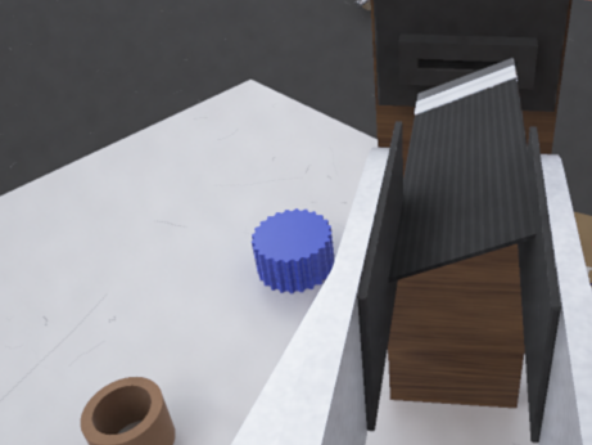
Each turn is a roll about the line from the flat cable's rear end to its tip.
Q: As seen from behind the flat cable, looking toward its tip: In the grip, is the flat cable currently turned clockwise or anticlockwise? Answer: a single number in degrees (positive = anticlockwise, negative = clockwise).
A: 24
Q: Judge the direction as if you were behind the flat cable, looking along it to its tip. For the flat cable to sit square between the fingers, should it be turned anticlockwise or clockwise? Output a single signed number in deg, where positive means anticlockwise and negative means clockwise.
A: -24
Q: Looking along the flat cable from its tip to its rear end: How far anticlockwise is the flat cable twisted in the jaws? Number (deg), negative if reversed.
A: -24
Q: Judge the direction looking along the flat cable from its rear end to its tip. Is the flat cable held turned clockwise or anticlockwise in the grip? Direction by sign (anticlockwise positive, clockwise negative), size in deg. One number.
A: 24
